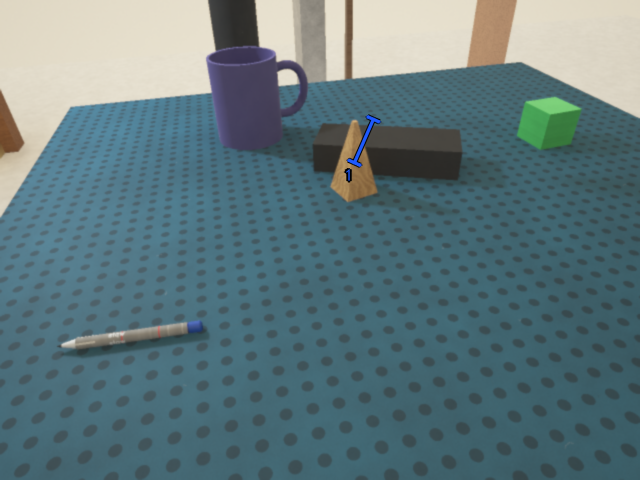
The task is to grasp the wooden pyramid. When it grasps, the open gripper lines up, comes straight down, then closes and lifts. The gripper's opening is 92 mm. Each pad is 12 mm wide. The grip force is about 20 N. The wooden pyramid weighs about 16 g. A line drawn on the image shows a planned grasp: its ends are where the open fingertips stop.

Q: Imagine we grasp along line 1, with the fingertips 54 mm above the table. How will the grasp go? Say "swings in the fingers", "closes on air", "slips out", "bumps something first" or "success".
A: slips out
